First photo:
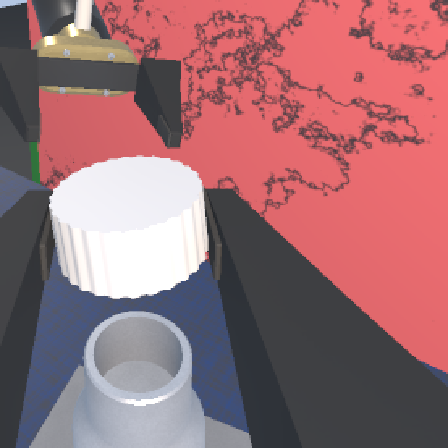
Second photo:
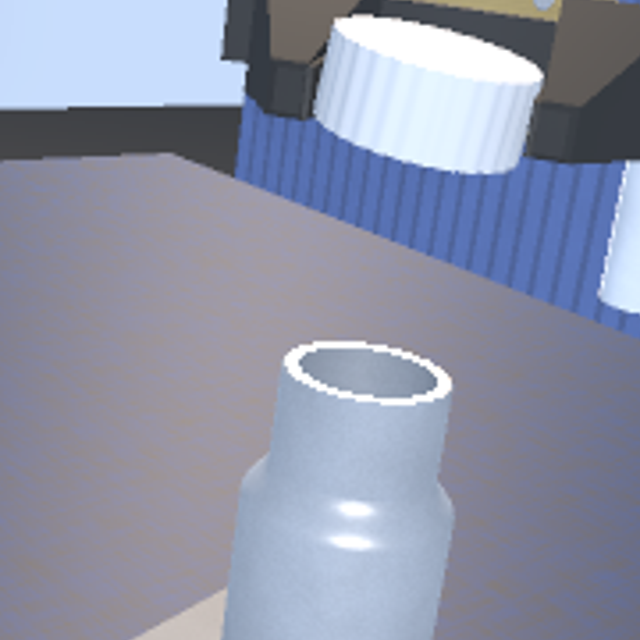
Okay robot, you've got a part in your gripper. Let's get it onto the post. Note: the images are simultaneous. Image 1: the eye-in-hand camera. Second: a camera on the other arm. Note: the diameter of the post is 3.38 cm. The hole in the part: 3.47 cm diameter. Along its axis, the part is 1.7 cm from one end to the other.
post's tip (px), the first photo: (137, 351)
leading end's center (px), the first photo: (133, 246)
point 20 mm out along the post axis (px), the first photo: (137, 298)
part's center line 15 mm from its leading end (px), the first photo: (126, 195)
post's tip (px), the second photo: (367, 371)
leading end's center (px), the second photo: (415, 134)
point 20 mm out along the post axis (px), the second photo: (383, 273)
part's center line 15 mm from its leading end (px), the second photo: (436, 58)
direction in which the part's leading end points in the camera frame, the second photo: [-0.22, 0.88, 0.41]
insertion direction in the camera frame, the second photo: [-0.13, 0.93, 0.33]
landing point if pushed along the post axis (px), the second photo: (379, 358)
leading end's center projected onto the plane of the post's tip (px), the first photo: (134, 377)
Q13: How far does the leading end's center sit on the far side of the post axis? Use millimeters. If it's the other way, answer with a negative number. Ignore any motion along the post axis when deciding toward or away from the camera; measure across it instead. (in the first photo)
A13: -9
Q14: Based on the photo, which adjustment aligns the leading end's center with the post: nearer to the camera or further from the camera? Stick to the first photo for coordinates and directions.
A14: further
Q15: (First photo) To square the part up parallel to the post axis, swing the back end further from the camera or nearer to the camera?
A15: nearer
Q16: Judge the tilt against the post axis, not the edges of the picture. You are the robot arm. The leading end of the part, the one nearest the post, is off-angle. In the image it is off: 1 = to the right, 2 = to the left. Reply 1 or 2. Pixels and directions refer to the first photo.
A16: 1
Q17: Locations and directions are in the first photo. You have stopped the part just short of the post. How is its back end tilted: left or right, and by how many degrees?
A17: Left, 6°
